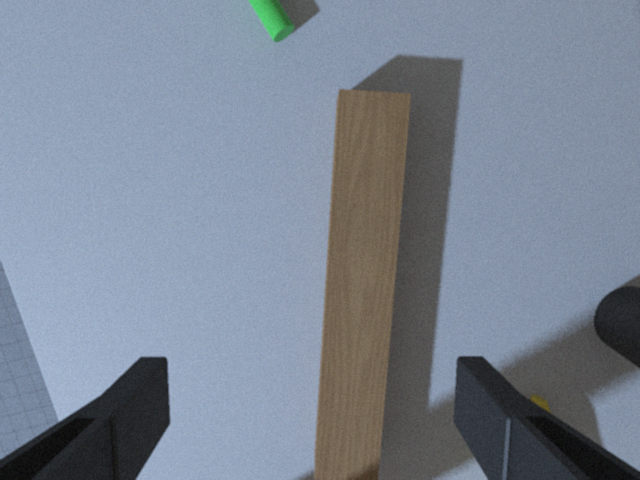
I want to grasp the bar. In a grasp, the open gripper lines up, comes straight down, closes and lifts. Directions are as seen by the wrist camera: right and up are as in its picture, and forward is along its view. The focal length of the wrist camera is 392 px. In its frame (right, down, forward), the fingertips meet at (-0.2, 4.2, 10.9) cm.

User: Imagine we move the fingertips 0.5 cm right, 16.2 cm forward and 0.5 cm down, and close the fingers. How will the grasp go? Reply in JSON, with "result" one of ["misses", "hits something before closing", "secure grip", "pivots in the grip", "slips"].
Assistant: {"result": "hits something before closing"}

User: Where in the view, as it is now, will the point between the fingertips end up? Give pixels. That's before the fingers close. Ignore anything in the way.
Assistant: (323, 308)

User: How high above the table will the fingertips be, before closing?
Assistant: 1.6 cm
